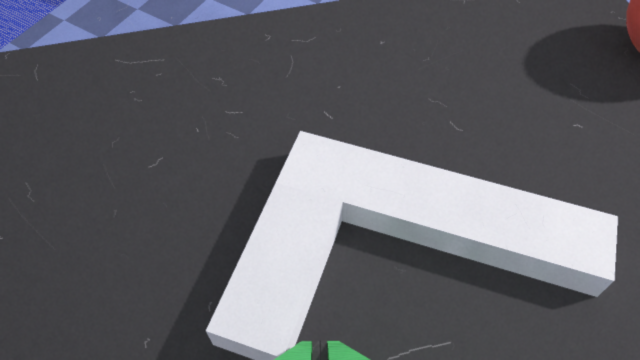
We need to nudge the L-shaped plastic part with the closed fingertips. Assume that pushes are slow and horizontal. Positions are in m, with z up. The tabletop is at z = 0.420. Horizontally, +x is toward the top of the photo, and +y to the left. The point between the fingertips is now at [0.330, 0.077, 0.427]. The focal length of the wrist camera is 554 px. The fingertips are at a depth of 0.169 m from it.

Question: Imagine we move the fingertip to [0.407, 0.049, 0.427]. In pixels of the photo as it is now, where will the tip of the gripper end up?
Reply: [392, 152]

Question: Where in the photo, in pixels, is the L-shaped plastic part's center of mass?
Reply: [389, 228]

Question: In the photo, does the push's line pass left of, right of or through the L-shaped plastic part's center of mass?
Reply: Left of it

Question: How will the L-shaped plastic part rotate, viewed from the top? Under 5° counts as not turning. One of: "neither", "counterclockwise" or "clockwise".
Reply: clockwise

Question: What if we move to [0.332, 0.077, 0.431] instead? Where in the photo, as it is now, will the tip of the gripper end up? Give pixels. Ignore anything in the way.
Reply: [318, 346]

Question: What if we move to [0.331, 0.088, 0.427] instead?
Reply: [283, 353]
